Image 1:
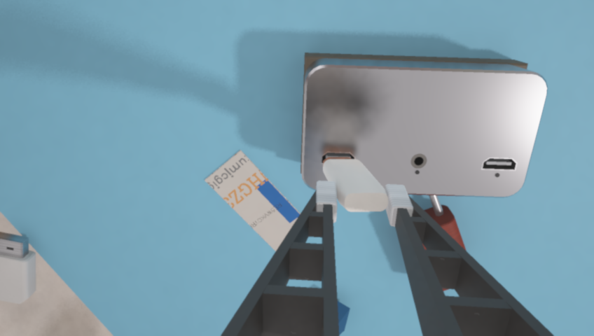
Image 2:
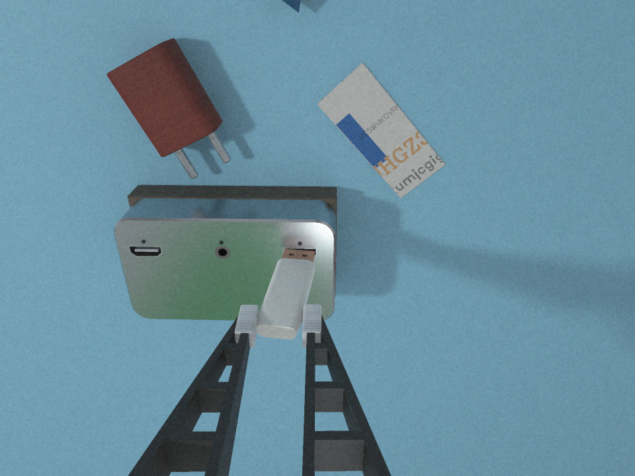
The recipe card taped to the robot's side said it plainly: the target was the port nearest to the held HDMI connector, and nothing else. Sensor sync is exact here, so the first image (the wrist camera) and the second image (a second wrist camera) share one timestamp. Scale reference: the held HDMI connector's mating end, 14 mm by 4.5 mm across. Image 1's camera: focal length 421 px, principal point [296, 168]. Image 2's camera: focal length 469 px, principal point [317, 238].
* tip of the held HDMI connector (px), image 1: [338, 161]
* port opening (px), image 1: [338, 158]
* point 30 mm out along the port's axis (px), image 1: [343, 185]
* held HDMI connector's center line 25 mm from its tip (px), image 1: [350, 178]
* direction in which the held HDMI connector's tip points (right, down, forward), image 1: [-0.09, -0.29, 0.95]
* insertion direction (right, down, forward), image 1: [0.02, -0.37, 0.93]
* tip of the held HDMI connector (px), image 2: [299, 253]
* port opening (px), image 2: [300, 253]
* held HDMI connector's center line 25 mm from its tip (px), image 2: [289, 288]
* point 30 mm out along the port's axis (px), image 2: [295, 290]
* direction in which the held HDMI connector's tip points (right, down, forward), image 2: [0.15, -0.56, 0.82]
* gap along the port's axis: 0.18 cm
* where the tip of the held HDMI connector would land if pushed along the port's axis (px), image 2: [300, 251]
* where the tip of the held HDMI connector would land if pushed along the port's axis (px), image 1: [338, 160]
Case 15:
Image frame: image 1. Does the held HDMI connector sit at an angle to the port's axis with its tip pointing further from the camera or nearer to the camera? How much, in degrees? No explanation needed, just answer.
3° further
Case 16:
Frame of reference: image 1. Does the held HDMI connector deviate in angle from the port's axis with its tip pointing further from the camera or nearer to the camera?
further
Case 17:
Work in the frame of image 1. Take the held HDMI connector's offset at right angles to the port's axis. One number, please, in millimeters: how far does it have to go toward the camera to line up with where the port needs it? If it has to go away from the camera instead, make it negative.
+1.0 mm
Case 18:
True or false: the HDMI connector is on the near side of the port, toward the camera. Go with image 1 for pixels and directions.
False
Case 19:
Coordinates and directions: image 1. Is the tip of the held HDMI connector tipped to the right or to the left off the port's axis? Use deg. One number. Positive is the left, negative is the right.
8
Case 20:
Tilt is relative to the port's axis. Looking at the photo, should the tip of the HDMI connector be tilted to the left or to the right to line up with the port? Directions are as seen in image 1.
To the right.
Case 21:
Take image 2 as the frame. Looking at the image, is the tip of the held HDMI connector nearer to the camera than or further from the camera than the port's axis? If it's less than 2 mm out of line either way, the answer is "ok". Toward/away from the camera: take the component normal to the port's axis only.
ok
